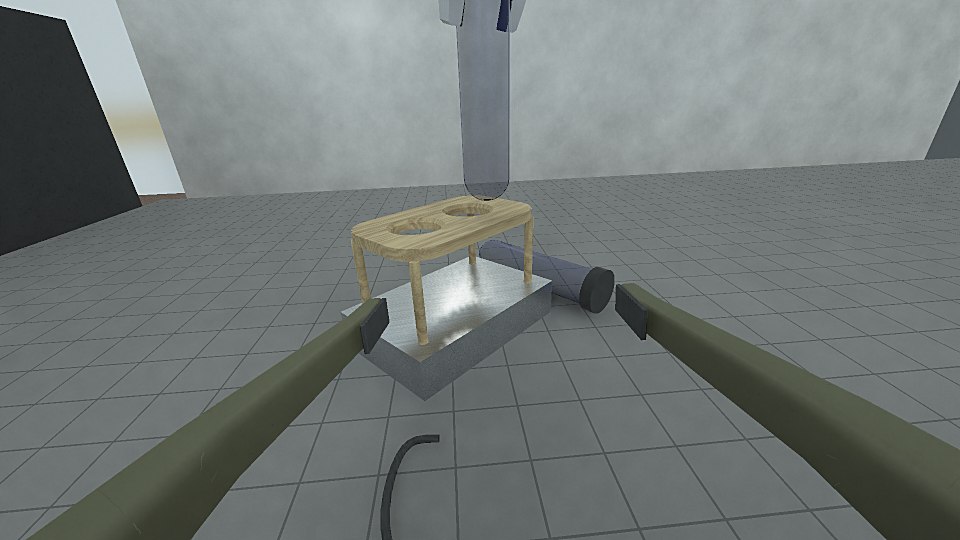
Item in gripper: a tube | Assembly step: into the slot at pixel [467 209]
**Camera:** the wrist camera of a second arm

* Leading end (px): [487, 199]
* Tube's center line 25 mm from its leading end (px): [486, 151]
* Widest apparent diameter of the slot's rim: 44 px
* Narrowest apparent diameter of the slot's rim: 12 px
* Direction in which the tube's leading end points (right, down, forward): [0.04, 0.91, 0.42]
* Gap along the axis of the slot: 7.3 mm
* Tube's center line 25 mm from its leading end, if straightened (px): [486, 151]
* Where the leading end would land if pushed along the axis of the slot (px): [487, 213]
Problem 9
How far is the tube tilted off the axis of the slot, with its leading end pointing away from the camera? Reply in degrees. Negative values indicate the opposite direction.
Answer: 0
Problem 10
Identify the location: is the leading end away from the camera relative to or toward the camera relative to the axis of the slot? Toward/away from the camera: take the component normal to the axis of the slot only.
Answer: Toward
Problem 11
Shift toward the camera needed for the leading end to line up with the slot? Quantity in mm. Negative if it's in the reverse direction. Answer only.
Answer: -9.2
